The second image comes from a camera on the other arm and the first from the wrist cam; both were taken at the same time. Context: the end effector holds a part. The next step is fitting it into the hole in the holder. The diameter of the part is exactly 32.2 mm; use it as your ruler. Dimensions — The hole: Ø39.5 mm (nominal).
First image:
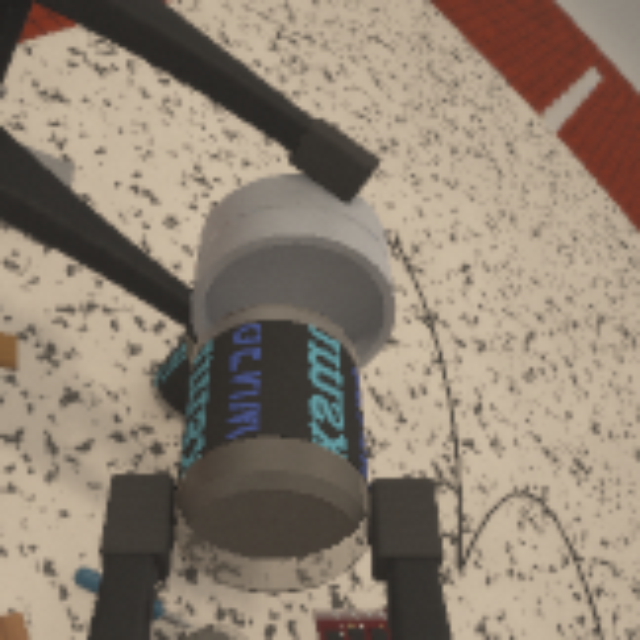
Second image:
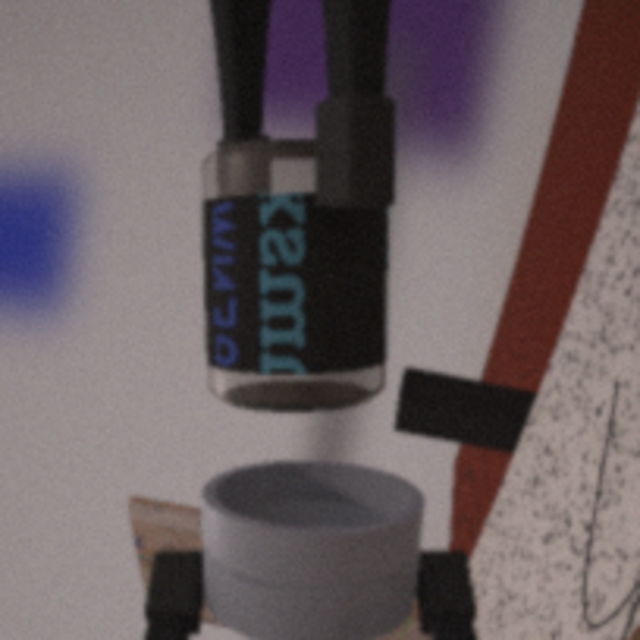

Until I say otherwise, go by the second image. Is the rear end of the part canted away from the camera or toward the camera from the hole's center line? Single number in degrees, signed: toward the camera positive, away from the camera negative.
1
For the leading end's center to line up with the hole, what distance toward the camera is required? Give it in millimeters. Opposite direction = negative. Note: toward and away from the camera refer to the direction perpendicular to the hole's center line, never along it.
-7
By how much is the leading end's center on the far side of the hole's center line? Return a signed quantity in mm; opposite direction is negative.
-7
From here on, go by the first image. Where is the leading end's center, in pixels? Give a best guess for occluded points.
(274, 362)
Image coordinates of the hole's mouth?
(293, 316)
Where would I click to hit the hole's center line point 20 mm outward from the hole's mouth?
(294, 383)
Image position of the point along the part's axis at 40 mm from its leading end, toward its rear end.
(272, 526)
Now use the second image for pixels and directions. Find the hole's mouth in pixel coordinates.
(313, 491)
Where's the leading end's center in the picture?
(297, 394)
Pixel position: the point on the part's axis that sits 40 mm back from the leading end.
(294, 171)
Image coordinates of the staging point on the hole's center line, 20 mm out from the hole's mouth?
(317, 392)
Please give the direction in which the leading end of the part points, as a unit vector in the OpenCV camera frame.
[0.01, 0.93, 0.36]
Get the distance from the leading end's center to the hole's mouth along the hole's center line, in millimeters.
21 mm
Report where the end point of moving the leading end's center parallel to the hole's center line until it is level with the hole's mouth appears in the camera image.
(293, 501)
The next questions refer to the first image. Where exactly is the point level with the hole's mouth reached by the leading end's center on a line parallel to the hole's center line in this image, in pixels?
(275, 293)
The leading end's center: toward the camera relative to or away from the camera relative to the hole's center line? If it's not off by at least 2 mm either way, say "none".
Toward
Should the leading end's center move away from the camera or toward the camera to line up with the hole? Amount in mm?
Away, 7 mm
